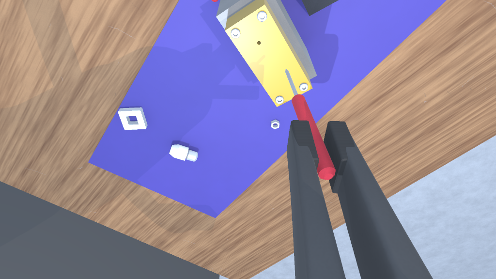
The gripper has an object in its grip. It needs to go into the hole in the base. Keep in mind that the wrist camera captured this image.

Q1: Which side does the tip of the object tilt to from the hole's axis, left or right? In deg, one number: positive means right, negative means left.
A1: -5
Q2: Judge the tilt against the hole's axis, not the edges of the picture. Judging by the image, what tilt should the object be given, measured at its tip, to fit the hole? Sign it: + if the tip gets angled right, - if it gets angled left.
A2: 5°
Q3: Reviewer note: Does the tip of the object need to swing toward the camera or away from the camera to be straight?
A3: The tip needs to swing 3° away from the camera.
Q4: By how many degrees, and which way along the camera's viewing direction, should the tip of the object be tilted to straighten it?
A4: 3° away from the camera
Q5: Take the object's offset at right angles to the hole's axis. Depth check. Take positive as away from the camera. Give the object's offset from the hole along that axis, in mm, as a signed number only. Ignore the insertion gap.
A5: +5.1
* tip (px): [285, 69]
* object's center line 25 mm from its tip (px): [293, 89]
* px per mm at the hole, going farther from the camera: 1.3
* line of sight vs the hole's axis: 21°
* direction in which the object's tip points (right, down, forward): [-0.10, -0.64, 0.76]
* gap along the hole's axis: 38.9 mm
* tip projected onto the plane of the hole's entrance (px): [280, 45]
